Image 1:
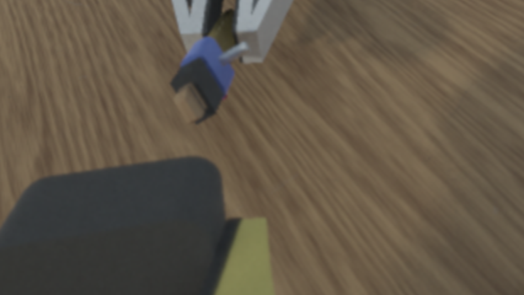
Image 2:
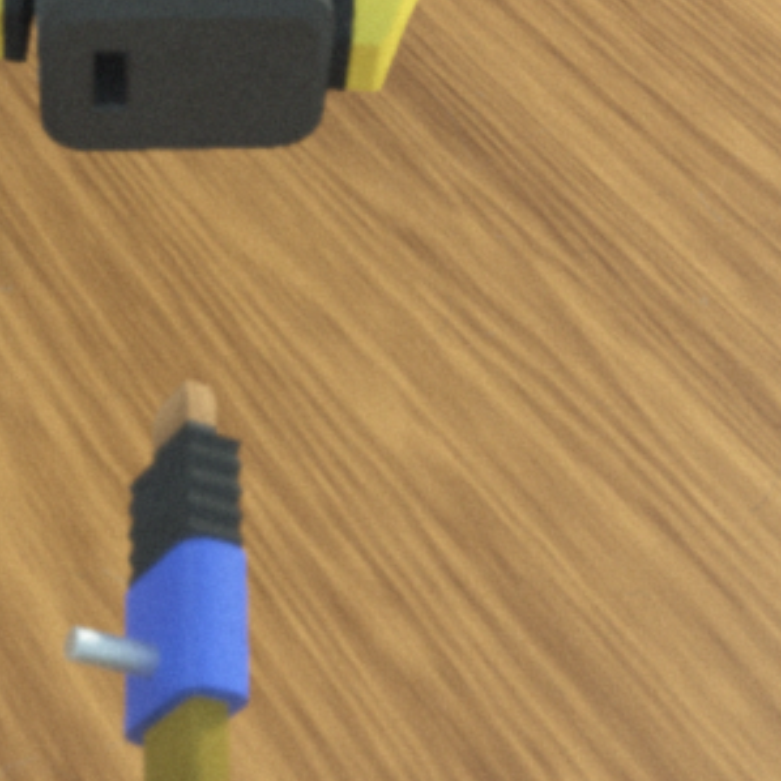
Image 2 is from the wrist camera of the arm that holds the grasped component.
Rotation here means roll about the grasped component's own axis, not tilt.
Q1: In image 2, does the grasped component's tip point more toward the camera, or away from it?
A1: away
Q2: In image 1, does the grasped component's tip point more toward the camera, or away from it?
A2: toward
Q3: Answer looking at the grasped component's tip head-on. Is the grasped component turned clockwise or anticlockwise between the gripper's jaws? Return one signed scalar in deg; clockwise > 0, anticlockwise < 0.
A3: -28
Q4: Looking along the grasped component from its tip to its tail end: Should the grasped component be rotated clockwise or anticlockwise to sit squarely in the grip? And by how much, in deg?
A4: clockwise, 28°
